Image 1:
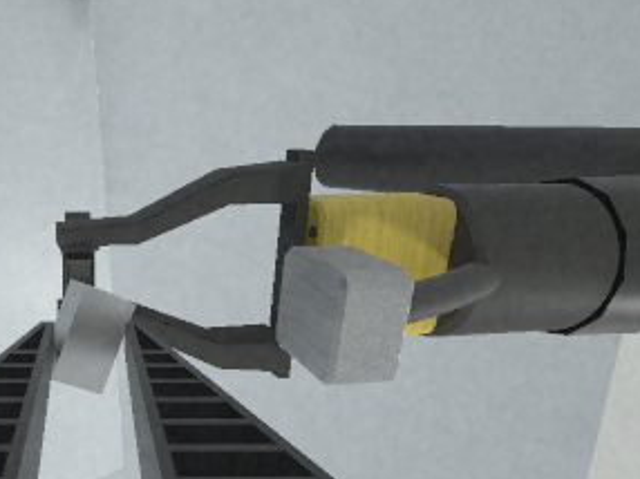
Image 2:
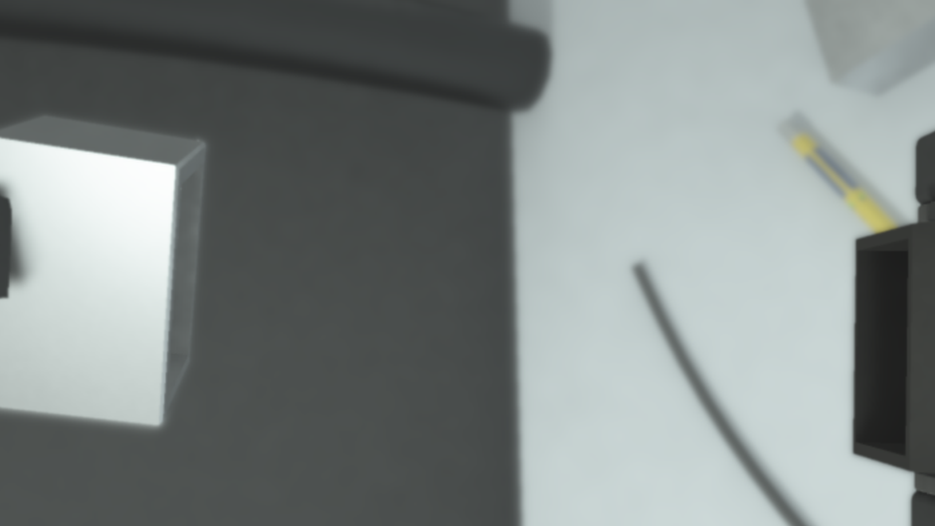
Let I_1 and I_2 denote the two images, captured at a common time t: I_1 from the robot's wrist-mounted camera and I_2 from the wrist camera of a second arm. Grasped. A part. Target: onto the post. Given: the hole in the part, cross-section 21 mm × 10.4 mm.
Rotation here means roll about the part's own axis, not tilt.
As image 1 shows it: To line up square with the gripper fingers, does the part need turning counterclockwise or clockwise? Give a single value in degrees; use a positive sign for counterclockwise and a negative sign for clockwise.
+21
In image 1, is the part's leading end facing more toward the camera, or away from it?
Away
